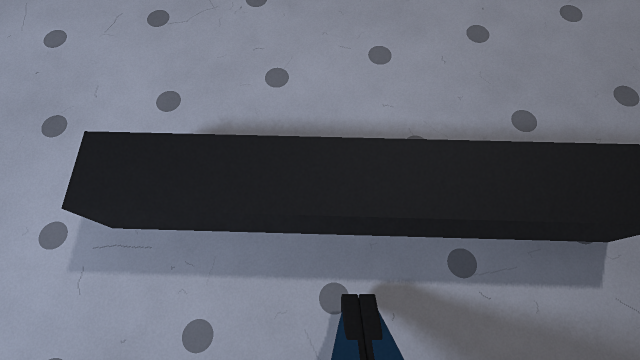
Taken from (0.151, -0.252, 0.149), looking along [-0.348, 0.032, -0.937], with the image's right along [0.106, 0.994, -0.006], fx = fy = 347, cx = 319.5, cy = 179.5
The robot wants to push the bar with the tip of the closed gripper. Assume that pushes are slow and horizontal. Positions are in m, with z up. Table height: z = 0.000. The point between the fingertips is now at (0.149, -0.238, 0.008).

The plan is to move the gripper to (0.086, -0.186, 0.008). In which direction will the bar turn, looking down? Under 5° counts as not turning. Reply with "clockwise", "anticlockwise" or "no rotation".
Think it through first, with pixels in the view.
The push goes from (357, 300) to (451, 139).
In the view, it goes mostly up.
The center of mass is at (360, 189). Projected to the push's height, it's at (358, 195).
The push's line passes right of the center of mass.
Pushing up, right of the center of mass, turns it counterclockwise.
Answer: anticlockwise
